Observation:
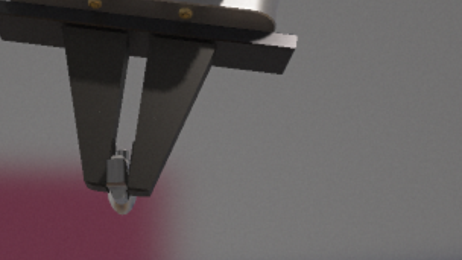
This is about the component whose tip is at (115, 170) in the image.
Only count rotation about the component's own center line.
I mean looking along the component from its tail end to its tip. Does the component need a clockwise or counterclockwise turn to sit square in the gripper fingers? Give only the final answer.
counterclockwise

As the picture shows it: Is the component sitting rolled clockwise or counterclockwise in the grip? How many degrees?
counterclockwise, 9°

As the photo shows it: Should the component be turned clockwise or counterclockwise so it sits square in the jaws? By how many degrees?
clockwise, 9°

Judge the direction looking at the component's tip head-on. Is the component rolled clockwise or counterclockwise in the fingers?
counterclockwise
